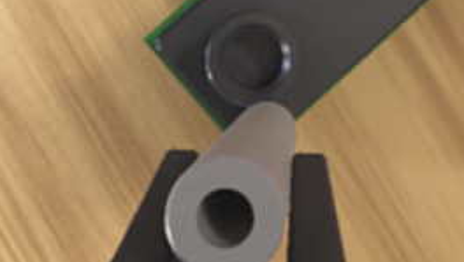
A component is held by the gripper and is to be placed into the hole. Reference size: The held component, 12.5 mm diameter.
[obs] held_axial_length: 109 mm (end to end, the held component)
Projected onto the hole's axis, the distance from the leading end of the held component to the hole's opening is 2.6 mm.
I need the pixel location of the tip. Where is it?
(266,132)

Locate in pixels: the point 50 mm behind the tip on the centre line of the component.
(254,158)

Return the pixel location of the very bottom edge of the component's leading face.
(266,164)

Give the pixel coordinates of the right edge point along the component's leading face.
(297,132)

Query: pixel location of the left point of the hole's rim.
(223,59)

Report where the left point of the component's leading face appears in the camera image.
(236,133)

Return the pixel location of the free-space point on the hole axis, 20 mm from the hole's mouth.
(258,67)

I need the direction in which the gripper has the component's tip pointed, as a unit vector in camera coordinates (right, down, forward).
[0.03, 0.17, 0.99]

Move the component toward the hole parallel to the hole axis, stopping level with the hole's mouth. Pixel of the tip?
(266,131)

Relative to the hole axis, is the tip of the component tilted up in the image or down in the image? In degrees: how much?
down, 3.9°

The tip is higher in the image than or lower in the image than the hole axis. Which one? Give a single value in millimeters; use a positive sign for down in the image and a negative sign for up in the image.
14.7

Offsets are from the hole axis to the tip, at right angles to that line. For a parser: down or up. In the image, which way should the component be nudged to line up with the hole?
up

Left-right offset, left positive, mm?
-2.6 mm

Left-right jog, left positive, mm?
2.6 mm

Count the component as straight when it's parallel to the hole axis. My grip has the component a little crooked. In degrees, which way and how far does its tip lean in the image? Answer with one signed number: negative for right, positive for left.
-5.5°

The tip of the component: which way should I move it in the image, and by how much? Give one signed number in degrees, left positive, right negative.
5.5°
